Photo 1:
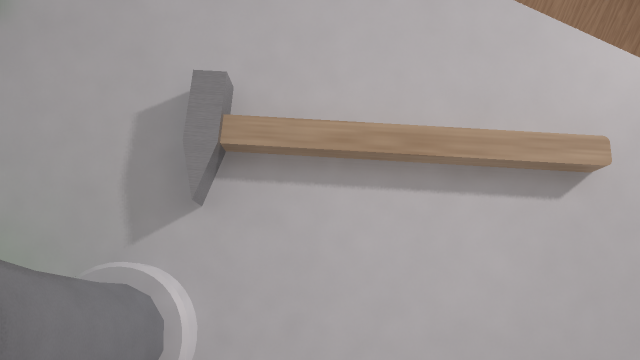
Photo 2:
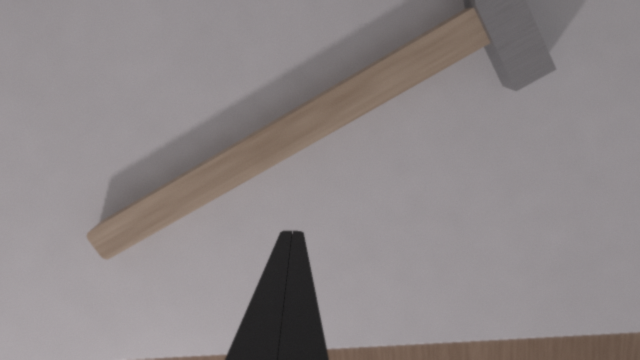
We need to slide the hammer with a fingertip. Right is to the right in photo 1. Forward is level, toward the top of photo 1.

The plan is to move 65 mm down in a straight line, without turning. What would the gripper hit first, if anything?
Nothing
